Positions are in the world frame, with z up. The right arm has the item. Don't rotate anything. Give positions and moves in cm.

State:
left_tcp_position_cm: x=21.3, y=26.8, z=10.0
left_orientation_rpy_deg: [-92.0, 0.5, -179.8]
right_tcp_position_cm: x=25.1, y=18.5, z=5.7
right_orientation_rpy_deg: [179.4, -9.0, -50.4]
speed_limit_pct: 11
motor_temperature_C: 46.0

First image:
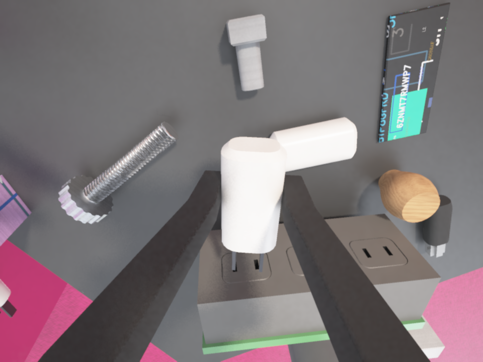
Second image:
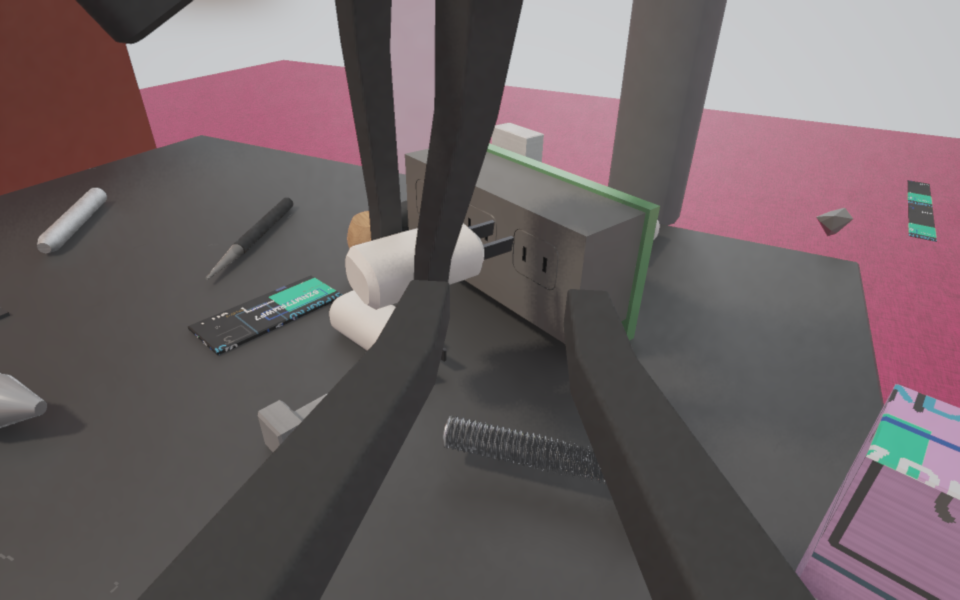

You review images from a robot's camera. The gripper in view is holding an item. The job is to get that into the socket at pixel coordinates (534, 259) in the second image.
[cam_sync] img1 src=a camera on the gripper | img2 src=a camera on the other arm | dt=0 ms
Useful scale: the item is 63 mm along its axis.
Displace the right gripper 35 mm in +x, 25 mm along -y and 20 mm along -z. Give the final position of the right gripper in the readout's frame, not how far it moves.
x=28.6, y=16.0, z=3.7
